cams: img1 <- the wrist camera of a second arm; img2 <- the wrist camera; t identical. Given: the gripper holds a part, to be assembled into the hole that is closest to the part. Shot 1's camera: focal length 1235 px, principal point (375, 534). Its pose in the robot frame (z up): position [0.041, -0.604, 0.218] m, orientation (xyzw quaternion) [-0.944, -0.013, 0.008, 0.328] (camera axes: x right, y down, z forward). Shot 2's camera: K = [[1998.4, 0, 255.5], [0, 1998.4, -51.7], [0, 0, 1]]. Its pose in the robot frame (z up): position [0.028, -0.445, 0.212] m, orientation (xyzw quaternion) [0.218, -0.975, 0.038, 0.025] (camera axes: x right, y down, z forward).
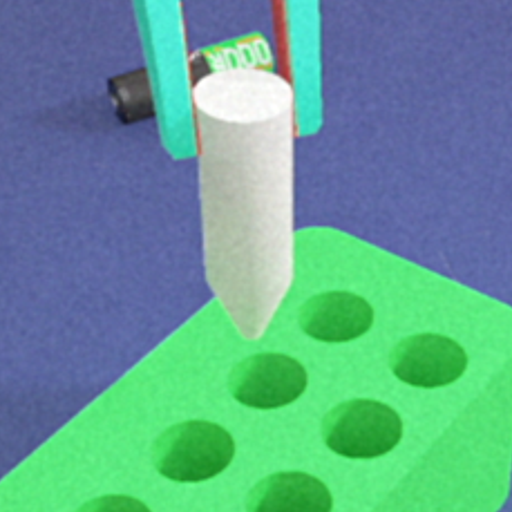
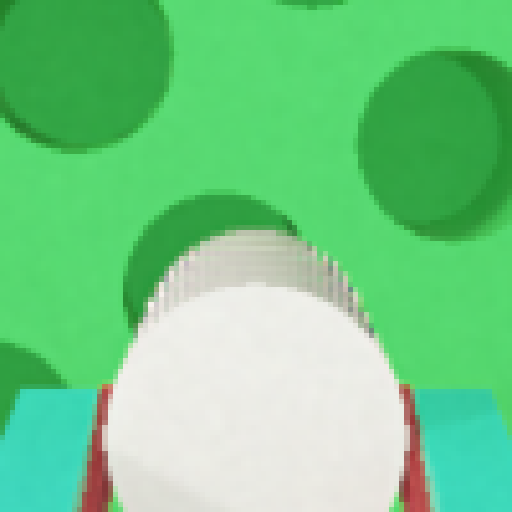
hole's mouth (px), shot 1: (267, 380)
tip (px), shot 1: (251, 333)
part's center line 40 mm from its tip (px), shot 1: (244, 143)
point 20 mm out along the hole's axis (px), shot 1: (259, 301)
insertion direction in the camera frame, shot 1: [0.01, 0.62, 0.78]
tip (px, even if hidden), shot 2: (256, 317)
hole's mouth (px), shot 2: (220, 290)
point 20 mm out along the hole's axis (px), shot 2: (234, 320)
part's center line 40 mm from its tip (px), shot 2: (256, 407)
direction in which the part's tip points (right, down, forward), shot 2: [0.00, 0.06, 1.00]
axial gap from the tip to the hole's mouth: 12.4 mm
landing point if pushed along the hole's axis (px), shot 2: (246, 299)
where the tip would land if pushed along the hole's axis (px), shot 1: (256, 380)

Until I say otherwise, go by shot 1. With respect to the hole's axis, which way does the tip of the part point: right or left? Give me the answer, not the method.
left

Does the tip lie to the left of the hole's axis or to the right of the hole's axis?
left
